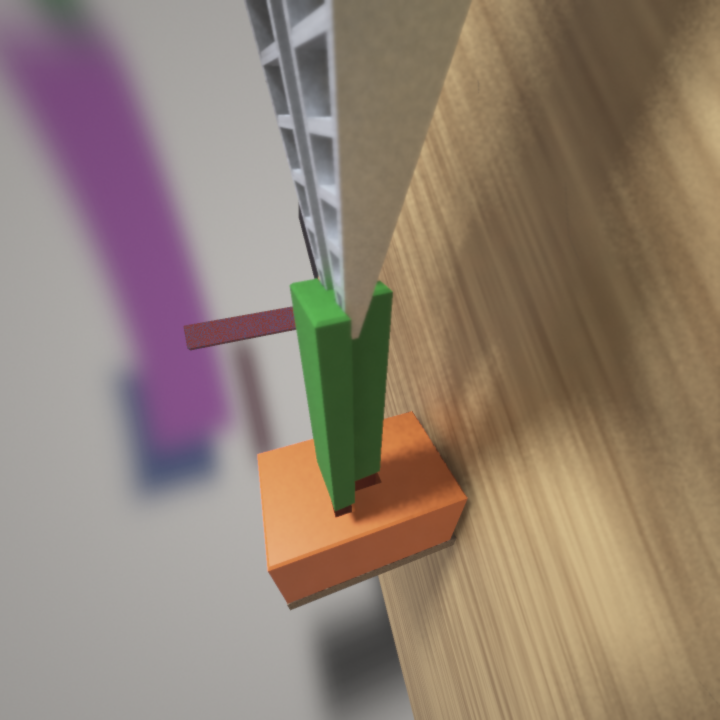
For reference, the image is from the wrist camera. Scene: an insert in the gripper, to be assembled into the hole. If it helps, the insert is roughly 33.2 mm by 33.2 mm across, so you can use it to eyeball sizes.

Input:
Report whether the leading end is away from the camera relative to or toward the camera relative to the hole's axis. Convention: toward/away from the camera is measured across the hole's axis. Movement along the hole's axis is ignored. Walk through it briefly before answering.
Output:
Leading end at (351, 475), hole at (354, 483)
Gap along the axis ≈ 19.6 mm
Pushed straight in, it lands at (352, 492)
Its miss has a component of 8.7 px toward the camera
Scale that way ≈ 1.47 px/mm
Offset = 8.7 / 1.47 = 5.9 mm
Answer: toward
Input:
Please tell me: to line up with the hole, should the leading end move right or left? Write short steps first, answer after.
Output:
Leading end at (351, 475), hole at (354, 483)
Gap along the axis ≈ 19.6 mm
Pushed straight in, it lands at (352, 492)
Its miss has a component of 1.9 px left
Scale that way ≈ 1.54 px/mm
Offset = 1.9 / 1.54 = 1.2 mm
Answer: right
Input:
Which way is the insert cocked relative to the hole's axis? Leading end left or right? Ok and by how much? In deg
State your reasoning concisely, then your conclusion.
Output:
Leading end at (351, 475)
50 mm back along its center line: (349, 420)
If it were straight, that would be at (348, 421)
The difference has a component of 1.5 px right
At about 2.01 px/mm, that's 1.5 / 2.01 = 0.7 mm
Its back end leans asin(0.7 / 50) = 1° that way, so its leading end points left
Answer: left, 1°
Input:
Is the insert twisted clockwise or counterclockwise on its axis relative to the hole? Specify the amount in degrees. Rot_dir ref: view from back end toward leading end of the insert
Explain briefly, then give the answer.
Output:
Across its leading end, its midline runs from (327, 485) to (374, 466)
Matched to the hole, that would run from (326, 483) to (375, 468)
So it's rolled about 5° counterclockwise
Answer: counterclockwise, 5°
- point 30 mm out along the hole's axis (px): (352, 456)
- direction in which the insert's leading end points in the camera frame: [0.02, 0.78, 0.62]
